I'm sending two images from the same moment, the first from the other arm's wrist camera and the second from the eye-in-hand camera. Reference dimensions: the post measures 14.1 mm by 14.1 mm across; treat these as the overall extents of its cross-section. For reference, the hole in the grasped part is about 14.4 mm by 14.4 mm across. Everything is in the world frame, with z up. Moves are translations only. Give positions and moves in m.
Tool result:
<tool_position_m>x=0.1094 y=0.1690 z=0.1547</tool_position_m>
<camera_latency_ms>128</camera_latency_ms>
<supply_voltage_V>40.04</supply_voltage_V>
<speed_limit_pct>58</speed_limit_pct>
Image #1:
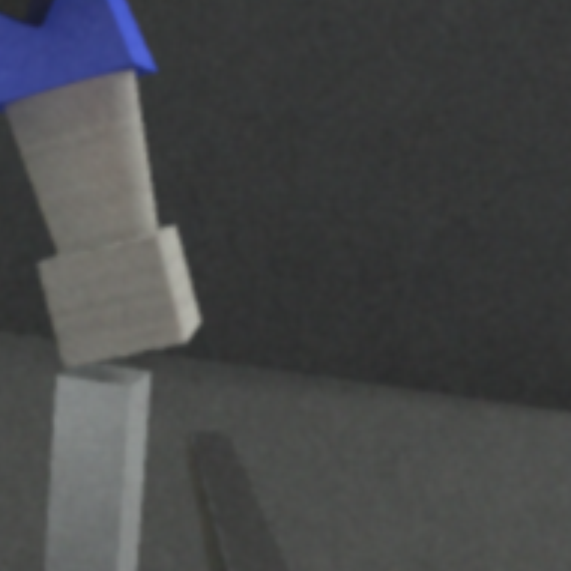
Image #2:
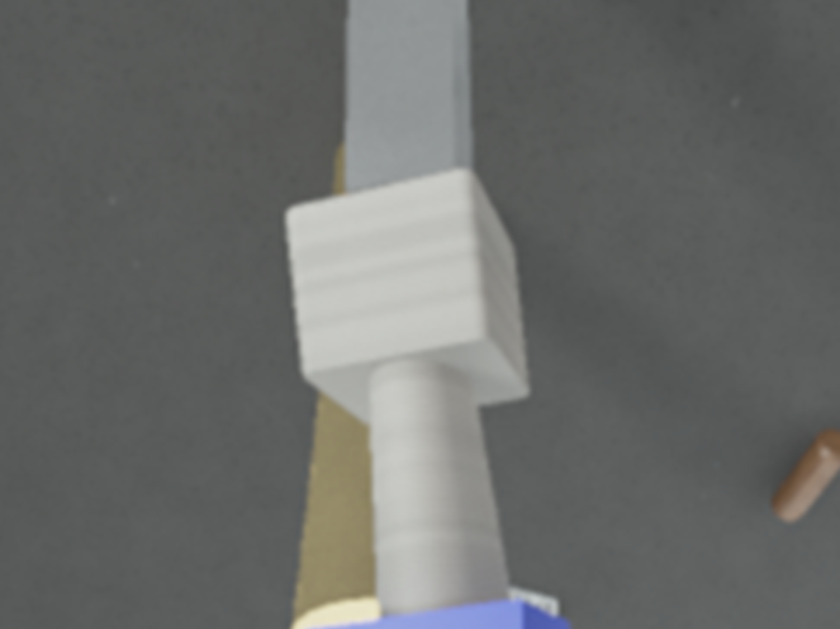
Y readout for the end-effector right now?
0.1690
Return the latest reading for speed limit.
58%
